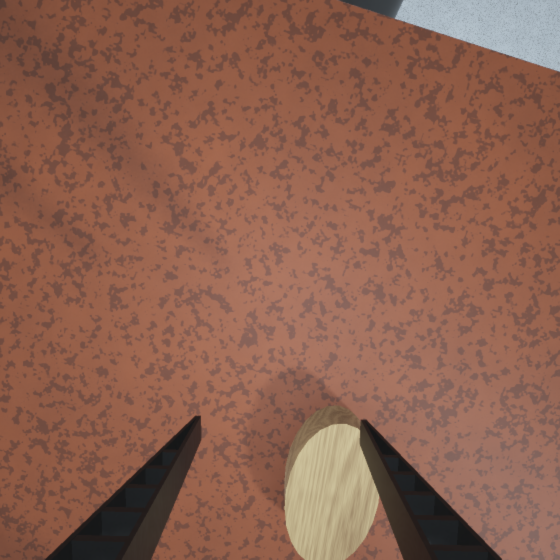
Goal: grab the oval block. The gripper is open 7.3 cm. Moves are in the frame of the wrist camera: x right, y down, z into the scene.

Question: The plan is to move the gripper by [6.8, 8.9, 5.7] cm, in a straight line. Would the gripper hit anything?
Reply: Yes
